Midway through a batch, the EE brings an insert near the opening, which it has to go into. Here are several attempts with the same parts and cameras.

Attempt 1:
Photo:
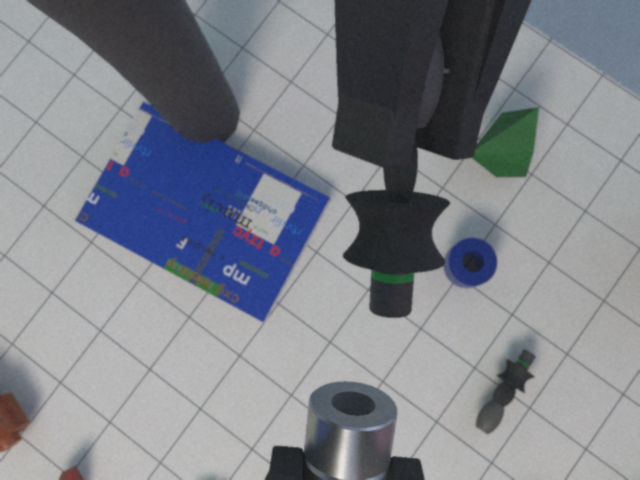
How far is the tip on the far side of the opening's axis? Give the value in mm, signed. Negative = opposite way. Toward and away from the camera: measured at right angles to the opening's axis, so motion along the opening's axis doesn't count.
-0.8

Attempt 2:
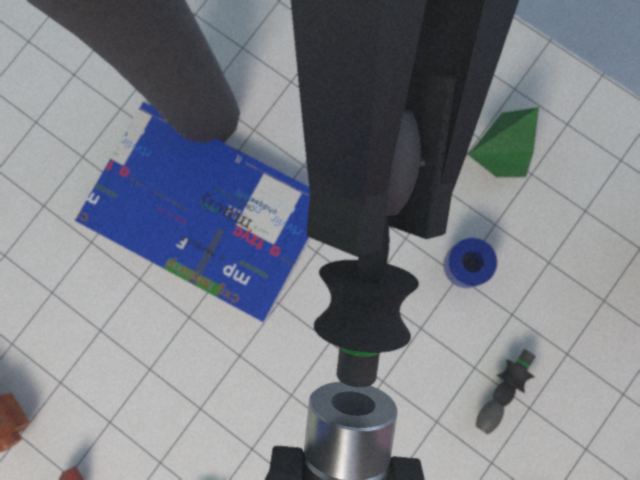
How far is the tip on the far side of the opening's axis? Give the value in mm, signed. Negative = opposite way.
0.1

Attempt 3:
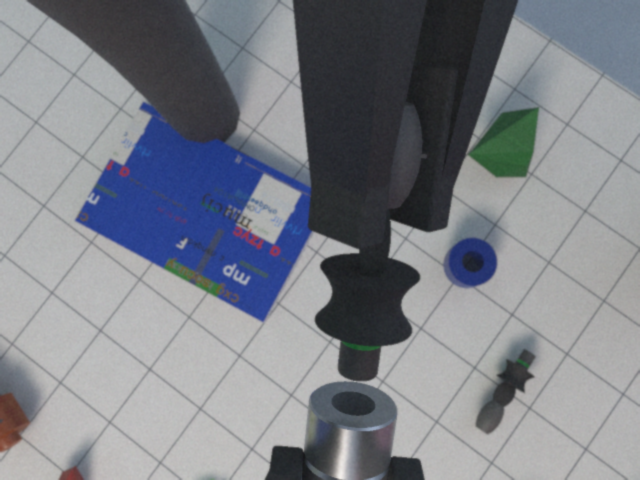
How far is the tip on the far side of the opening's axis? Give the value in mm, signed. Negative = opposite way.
0.0

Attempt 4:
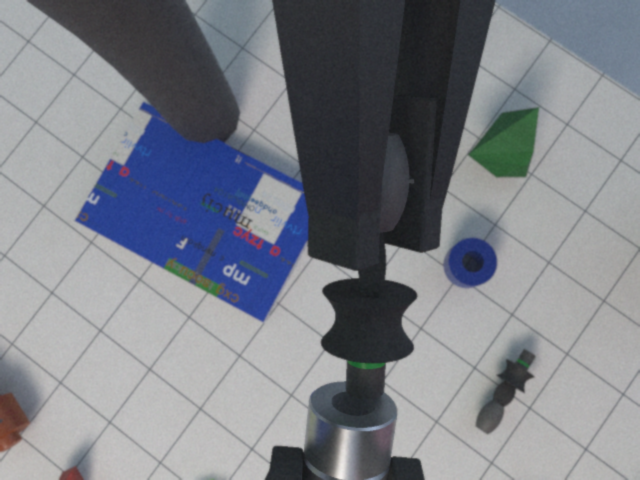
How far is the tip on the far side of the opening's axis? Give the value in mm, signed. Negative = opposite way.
4.5

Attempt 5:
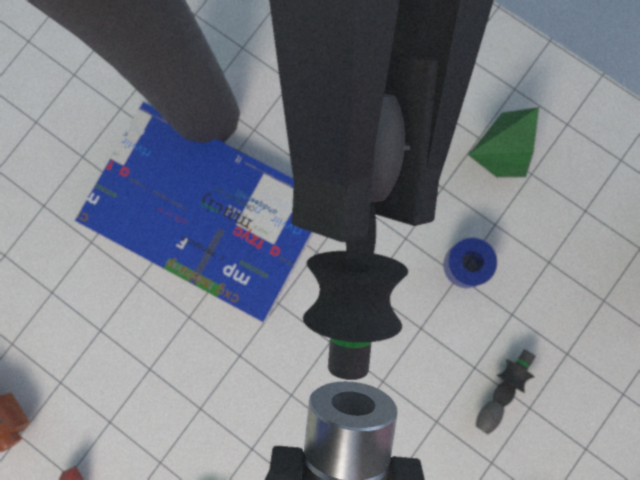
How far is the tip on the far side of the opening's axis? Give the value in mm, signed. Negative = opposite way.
-2.0

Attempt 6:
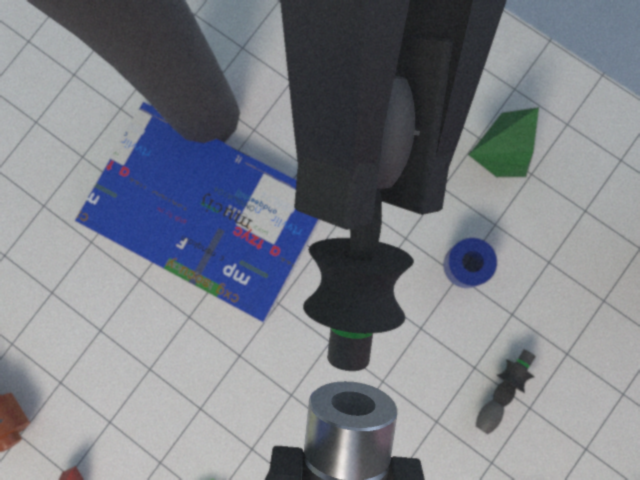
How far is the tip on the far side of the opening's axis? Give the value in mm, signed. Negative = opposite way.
-4.7

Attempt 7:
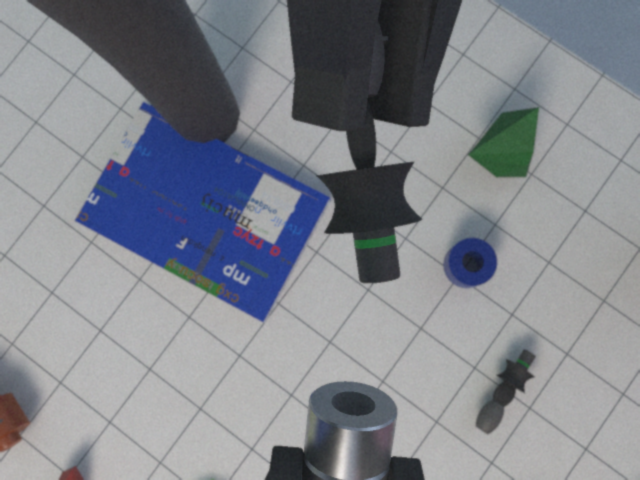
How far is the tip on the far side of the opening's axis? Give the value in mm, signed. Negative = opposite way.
2.8

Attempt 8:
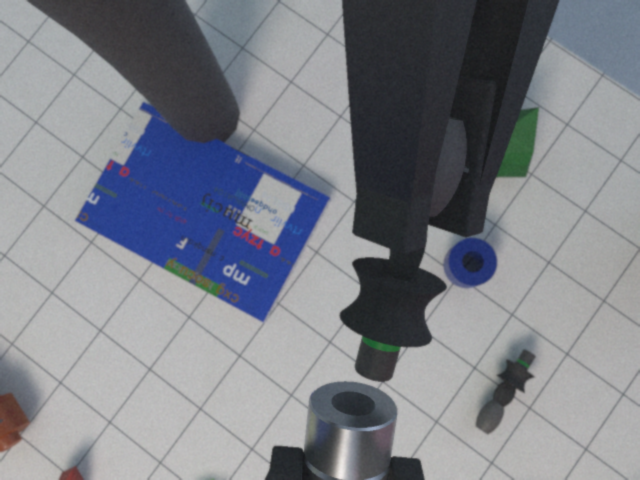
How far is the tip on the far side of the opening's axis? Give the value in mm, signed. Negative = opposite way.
3.7
